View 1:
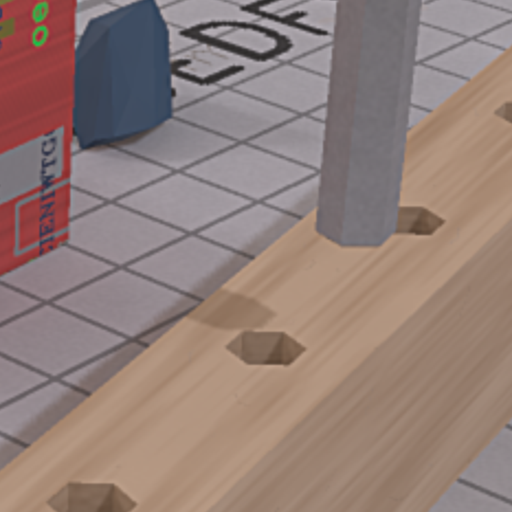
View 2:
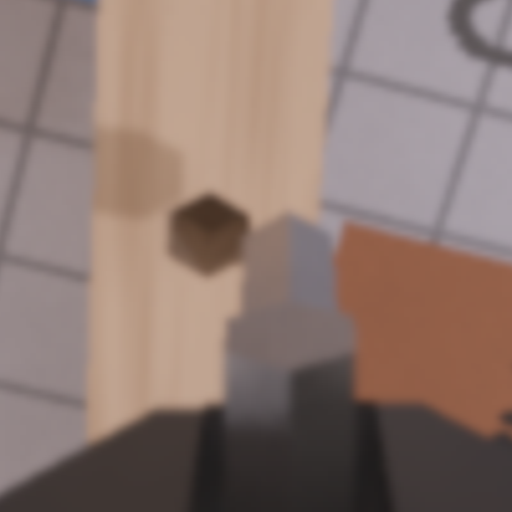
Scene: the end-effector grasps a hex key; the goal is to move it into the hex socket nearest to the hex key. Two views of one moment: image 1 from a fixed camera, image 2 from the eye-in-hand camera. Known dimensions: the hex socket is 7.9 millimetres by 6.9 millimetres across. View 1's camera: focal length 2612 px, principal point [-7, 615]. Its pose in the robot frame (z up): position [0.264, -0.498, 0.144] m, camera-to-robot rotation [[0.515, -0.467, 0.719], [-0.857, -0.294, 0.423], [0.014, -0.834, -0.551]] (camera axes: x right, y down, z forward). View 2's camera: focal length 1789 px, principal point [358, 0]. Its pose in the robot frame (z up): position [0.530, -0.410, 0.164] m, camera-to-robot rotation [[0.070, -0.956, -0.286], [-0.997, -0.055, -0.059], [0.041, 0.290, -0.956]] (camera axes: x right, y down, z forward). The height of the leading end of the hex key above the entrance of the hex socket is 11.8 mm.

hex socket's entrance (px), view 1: [265, 348]
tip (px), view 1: [355, 234]
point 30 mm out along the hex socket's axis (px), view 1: [289, 47]
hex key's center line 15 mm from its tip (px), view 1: [371, 81]
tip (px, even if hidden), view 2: [288, 254]
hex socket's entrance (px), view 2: [208, 235]
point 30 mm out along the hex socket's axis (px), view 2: [190, 423]
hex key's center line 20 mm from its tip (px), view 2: [289, 382]
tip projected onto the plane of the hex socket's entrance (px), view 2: [287, 193]
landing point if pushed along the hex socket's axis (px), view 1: [343, 347]
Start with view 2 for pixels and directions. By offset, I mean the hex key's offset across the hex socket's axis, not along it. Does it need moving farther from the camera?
Yes.
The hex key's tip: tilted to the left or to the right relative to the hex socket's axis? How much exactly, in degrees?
0°
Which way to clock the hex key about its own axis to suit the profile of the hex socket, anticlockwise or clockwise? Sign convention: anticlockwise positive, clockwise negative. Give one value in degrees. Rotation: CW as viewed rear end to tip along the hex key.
-4
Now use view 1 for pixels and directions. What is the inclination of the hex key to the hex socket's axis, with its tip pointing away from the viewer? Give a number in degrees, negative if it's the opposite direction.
-1
